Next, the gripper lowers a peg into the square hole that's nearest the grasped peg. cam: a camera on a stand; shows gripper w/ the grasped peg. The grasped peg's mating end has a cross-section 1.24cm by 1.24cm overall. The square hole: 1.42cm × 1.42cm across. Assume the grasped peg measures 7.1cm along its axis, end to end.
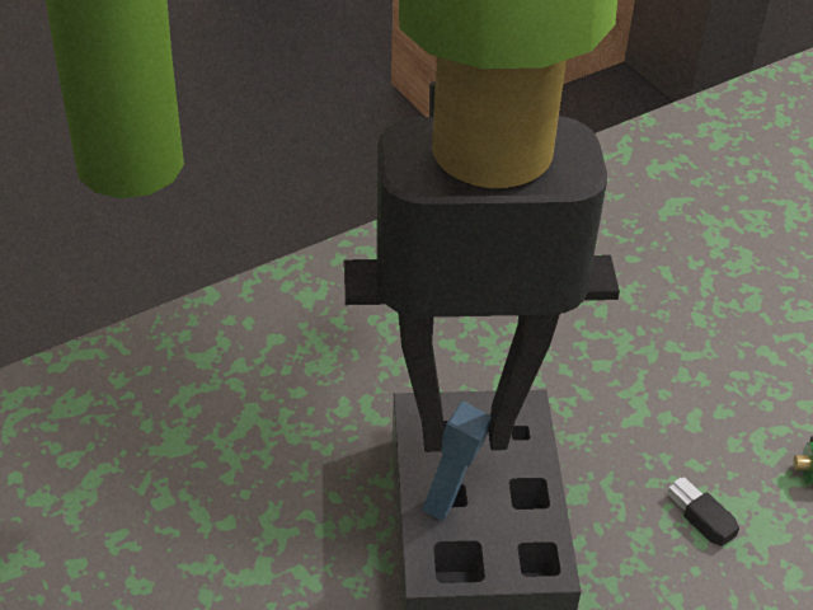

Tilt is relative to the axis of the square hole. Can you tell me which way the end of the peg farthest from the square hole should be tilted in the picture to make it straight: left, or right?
Left

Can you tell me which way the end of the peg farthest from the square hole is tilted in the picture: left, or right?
Right

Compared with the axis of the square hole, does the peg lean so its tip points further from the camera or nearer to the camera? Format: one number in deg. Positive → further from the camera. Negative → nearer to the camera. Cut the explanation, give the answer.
-1.7

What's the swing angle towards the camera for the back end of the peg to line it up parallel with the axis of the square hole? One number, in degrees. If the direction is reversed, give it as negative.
1.7

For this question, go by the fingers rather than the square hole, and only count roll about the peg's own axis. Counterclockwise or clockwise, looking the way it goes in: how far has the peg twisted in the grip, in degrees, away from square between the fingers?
clockwise, 29.2 degrees

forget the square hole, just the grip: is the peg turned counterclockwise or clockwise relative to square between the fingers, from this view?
clockwise

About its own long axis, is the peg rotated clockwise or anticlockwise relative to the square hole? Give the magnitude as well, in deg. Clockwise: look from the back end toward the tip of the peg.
29.2° clockwise

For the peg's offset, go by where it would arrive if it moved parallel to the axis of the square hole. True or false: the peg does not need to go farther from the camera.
False

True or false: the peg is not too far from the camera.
True

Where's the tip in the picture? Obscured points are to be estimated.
(436, 508)

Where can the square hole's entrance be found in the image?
(452, 495)

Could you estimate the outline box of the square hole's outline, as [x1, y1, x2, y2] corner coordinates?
[438, 484, 467, 507]

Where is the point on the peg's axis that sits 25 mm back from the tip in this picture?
(448, 478)

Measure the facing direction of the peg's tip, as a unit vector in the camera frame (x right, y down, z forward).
[-0.21, 0.69, 0.69]

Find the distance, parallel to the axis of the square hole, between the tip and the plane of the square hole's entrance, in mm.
1 mm

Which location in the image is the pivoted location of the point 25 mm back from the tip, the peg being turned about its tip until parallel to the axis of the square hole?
(439, 478)

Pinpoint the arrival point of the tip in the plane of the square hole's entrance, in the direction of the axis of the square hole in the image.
(436, 509)

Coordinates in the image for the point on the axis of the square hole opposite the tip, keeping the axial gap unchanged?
(452, 493)

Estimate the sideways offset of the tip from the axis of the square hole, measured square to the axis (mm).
12
